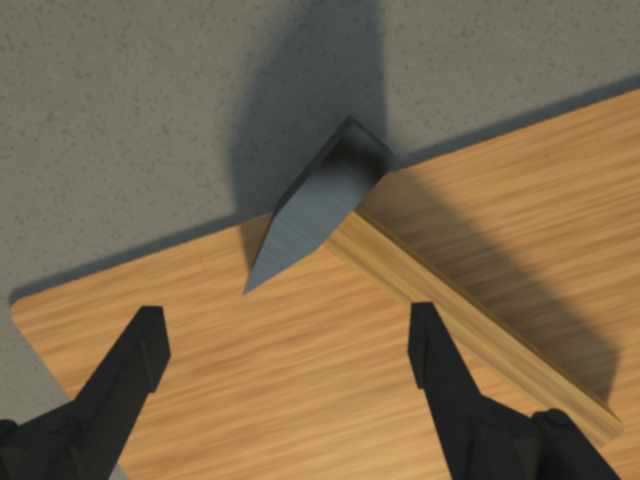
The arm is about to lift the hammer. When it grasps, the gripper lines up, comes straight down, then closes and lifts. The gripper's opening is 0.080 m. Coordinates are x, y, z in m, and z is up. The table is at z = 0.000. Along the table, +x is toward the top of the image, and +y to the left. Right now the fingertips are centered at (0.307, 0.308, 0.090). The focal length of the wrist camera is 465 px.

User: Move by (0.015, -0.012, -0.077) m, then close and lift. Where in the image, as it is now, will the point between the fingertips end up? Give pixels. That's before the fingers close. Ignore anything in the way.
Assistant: (321, 207)

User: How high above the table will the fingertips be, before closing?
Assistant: 0.013 m

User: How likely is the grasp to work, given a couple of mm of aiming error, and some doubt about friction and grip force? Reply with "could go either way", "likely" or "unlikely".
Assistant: likely
